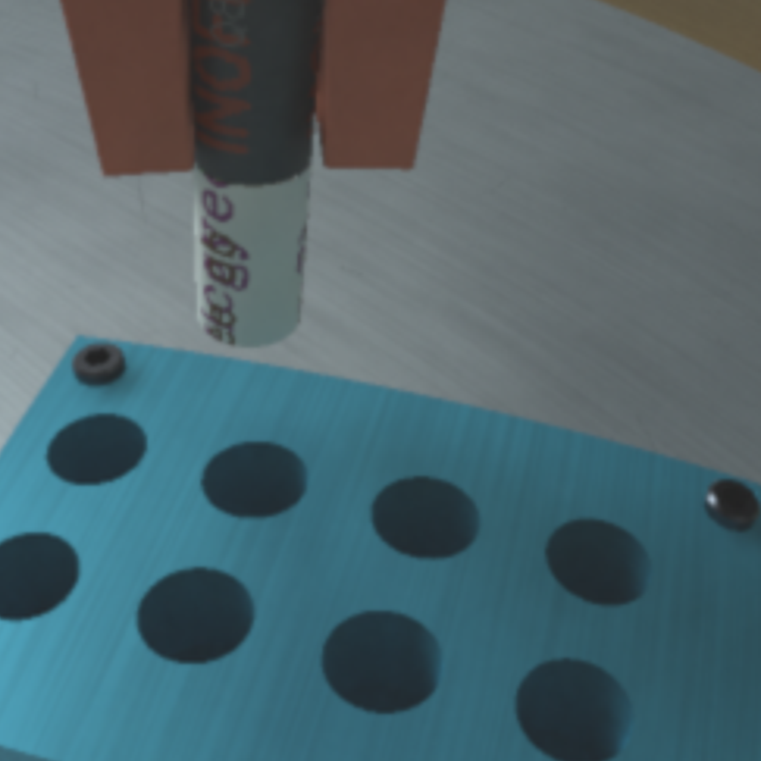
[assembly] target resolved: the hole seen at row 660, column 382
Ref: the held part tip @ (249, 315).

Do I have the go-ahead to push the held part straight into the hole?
No. Tilt the held part's top 3 deg left and 5 deg away from the camera, pivoting on its bottom. Shift the held part 13 mm right and 35 mm toward the camera. Then push it straight in.
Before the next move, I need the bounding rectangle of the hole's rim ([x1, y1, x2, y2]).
[321, 610, 443, 713]
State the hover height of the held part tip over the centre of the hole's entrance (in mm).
11
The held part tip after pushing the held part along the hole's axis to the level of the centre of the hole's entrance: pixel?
(253, 394)
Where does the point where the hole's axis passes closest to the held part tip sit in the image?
(392, 584)
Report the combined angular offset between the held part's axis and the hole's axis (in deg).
6
